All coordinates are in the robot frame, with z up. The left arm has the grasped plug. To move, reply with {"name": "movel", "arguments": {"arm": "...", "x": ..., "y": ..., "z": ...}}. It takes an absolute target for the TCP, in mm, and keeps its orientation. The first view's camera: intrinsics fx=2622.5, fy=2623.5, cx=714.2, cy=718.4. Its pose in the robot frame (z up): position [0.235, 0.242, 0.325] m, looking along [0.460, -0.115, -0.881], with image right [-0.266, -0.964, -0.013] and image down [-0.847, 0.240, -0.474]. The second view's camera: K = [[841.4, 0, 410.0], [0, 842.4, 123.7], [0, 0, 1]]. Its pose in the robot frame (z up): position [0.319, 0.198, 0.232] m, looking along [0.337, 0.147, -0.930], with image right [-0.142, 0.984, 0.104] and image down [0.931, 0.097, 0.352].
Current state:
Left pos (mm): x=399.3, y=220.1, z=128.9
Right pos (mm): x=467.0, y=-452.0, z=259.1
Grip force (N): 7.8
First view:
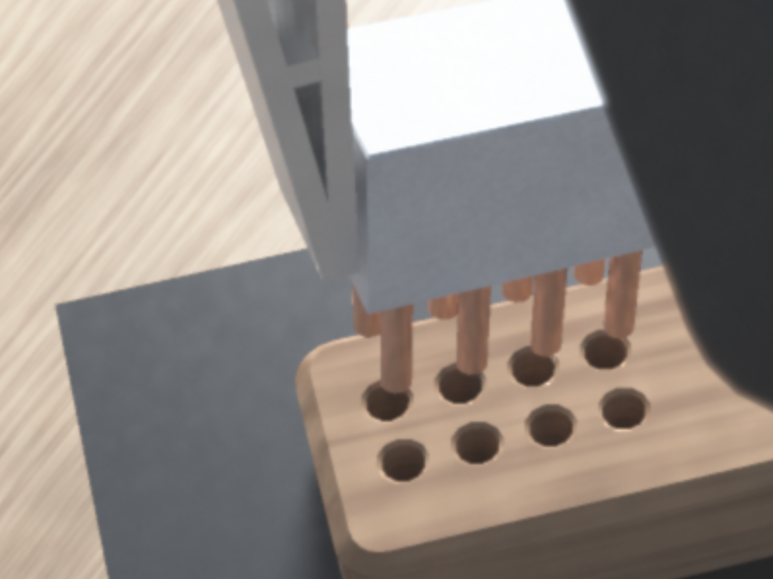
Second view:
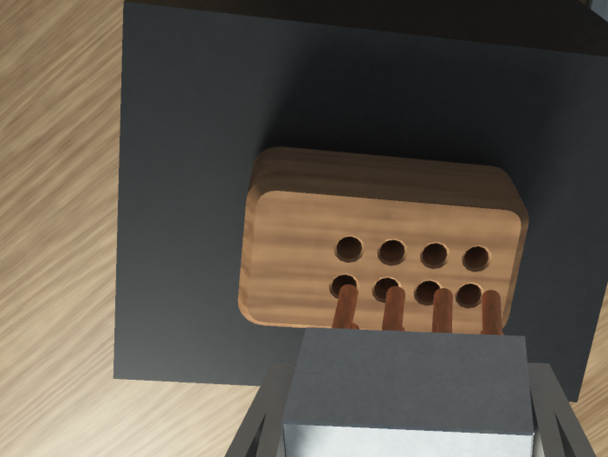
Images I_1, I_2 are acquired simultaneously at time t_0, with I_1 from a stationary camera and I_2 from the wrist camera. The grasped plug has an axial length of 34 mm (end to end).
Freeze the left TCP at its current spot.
{"name": "movel", "arguments": {"arm": "left", "x": 399.3, "y": 220.1, "z": 128.9}}
